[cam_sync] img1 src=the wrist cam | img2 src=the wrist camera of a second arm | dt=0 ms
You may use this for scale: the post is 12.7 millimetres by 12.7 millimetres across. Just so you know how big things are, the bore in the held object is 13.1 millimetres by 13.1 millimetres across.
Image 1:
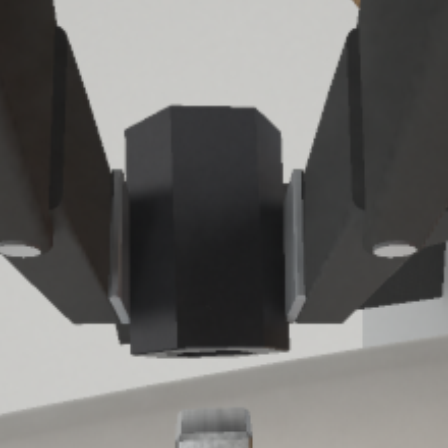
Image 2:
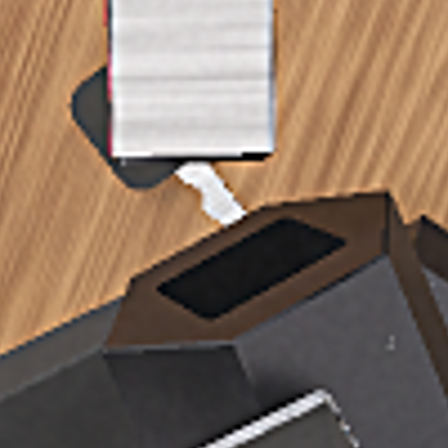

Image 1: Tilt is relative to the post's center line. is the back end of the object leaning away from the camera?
yes

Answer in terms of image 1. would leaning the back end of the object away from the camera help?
no

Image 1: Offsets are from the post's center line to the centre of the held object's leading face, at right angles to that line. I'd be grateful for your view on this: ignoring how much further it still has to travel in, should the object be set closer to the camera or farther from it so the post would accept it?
closer

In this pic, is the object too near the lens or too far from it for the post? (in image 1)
Too far

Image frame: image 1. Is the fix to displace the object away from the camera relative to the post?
No
